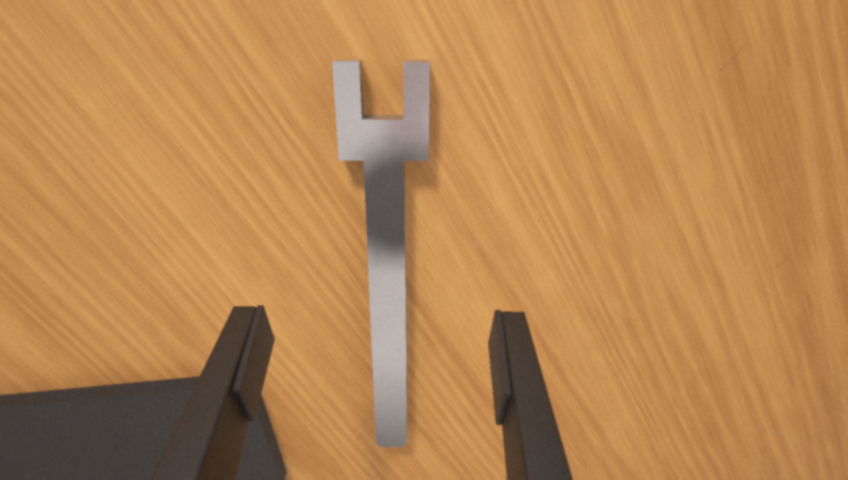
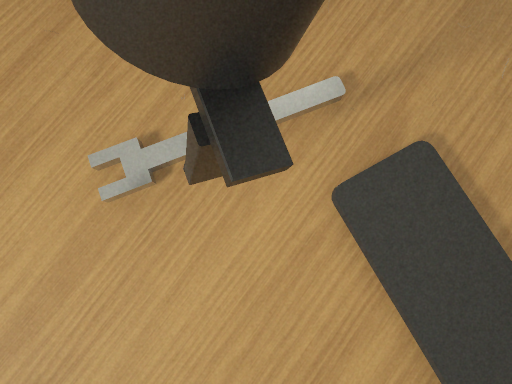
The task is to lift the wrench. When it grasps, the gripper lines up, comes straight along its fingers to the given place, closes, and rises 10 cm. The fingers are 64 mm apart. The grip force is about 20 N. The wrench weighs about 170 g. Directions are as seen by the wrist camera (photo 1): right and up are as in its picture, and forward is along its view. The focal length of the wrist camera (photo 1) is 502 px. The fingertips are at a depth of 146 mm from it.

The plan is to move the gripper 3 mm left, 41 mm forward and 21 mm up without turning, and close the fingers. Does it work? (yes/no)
yes

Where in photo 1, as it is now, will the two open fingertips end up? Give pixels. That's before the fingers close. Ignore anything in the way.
[296, 247] and [468, 251]
